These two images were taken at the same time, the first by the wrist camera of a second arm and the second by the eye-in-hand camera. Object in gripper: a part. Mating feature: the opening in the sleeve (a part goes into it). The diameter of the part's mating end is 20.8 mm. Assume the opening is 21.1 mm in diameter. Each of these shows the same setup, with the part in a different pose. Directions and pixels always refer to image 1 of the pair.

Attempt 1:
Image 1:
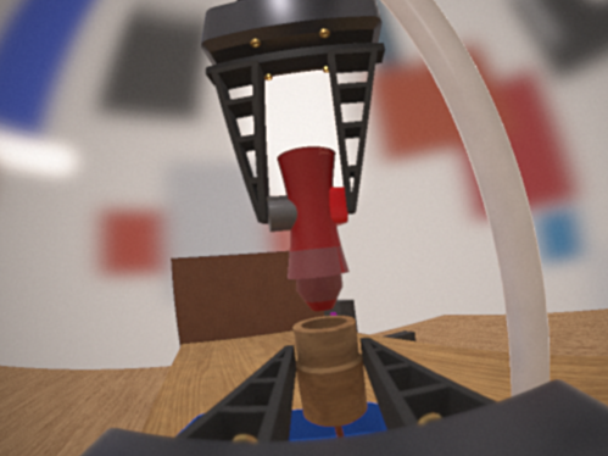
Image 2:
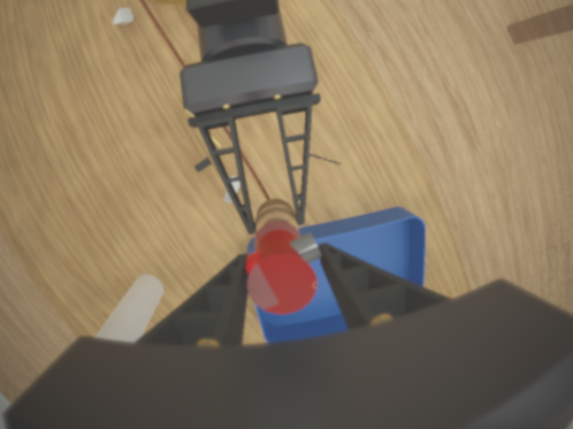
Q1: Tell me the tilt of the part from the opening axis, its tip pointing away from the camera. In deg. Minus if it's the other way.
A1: 0
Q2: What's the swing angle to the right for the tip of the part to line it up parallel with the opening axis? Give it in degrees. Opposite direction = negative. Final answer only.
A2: 0
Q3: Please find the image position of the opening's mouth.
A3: [324, 322]

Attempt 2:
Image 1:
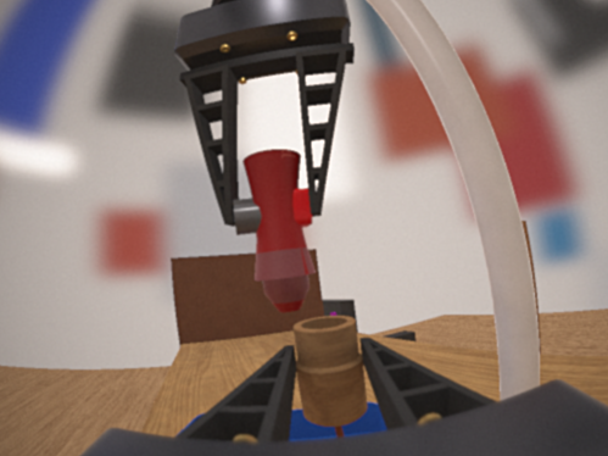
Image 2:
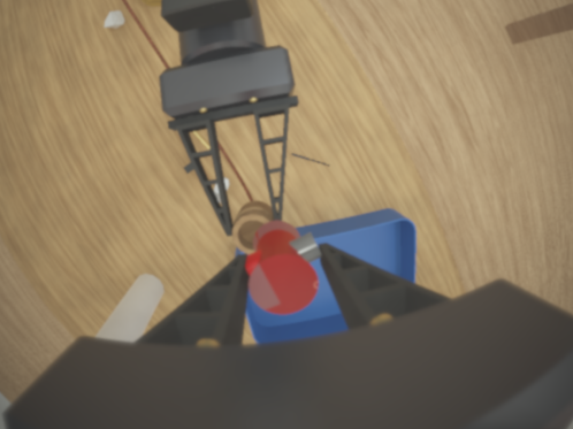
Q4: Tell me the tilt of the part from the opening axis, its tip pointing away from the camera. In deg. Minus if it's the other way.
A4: -1
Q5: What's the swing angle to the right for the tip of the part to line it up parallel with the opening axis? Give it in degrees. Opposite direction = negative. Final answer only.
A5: -1
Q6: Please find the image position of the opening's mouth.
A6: [324, 322]

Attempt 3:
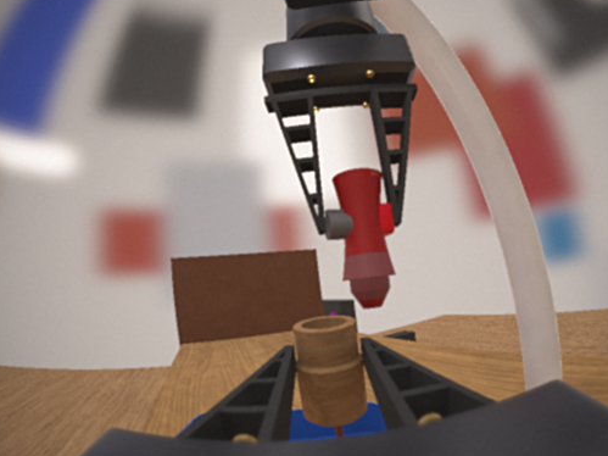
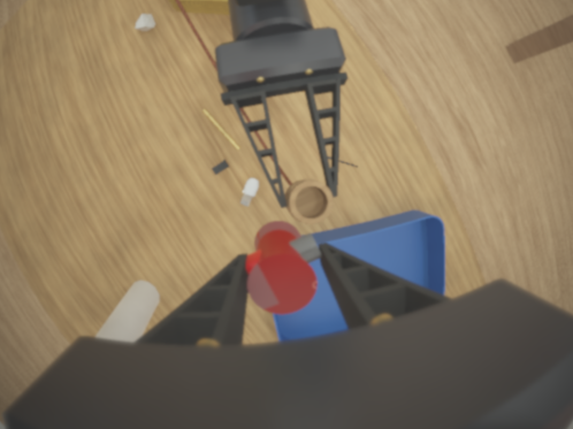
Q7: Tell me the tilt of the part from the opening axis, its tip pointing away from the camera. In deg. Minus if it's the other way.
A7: -7
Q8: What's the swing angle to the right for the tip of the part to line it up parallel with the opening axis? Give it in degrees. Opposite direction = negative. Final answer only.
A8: 0
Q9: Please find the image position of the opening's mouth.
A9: [324, 322]

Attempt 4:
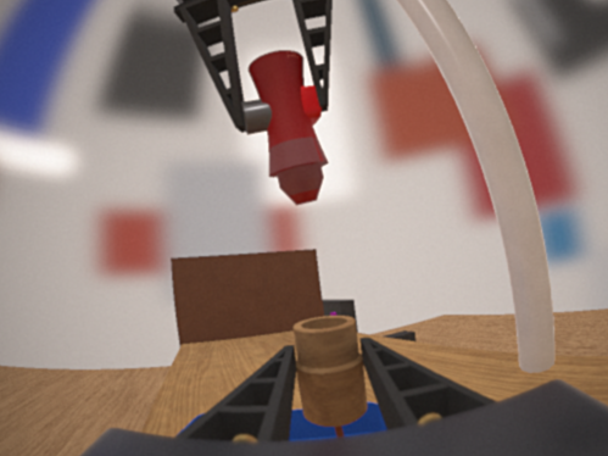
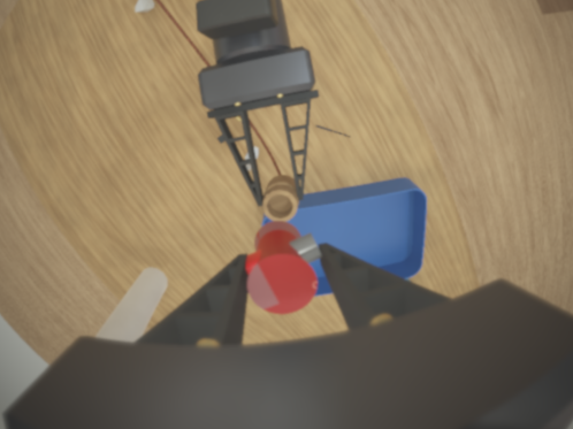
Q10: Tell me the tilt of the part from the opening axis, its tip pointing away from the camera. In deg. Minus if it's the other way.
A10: 8
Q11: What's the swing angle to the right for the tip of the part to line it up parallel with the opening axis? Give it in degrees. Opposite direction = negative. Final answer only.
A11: -7
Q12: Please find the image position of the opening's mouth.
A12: [324, 322]

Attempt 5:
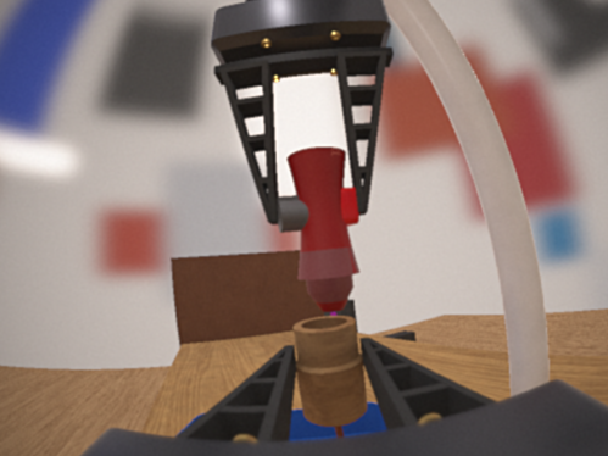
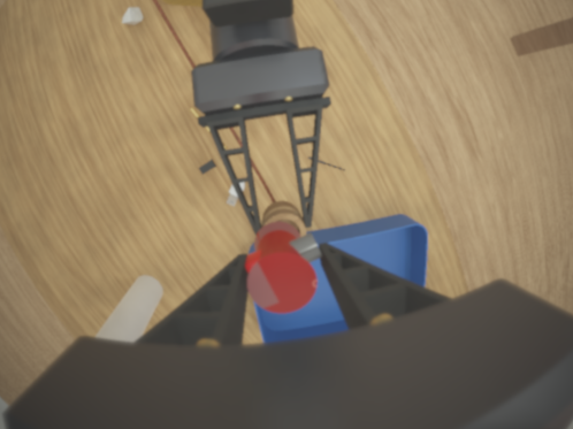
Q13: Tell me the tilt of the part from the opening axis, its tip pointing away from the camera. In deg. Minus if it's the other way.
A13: 0
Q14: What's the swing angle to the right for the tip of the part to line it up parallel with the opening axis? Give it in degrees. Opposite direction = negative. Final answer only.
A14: 0
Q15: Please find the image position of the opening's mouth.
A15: [324, 322]
